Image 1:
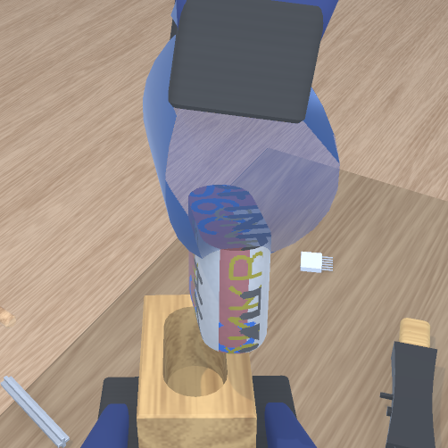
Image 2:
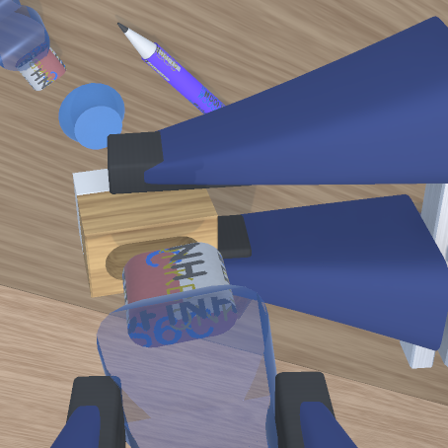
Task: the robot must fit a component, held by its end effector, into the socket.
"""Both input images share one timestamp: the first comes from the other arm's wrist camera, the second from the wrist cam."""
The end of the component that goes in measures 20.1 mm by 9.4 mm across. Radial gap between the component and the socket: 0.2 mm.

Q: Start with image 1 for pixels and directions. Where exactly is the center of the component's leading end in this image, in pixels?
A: (225, 313)

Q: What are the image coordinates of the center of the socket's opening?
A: (194, 348)

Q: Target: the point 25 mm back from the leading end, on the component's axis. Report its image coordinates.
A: (228, 159)

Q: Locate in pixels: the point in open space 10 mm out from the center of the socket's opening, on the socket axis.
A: (192, 298)

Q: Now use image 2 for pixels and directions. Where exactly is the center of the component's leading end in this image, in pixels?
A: (171, 265)

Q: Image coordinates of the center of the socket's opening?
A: (153, 258)

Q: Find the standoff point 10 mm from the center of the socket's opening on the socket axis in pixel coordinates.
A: (162, 289)

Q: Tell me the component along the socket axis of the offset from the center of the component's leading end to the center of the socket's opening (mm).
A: 8.8 mm

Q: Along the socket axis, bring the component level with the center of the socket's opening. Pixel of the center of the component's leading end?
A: (163, 238)

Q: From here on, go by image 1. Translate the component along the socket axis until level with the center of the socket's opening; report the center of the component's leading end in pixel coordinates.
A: (225, 357)

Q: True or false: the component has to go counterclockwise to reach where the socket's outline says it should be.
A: False.

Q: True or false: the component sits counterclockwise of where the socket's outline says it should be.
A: True.

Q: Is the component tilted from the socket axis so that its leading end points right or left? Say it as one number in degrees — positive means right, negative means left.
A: -1

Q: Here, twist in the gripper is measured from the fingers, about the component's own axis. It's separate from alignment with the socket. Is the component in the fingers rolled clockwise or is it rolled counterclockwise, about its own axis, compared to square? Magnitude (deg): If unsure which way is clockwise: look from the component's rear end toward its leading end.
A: counterclockwise, 7°

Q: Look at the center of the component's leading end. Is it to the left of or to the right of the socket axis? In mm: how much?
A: right, 4.9 mm

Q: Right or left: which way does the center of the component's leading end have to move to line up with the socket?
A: left

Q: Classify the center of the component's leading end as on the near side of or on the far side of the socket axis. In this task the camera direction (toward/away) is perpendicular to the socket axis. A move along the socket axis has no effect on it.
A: near side

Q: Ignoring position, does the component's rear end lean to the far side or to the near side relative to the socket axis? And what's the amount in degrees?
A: far side, 5°

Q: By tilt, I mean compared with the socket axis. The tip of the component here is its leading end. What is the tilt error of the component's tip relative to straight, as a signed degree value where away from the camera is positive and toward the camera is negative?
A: -5°
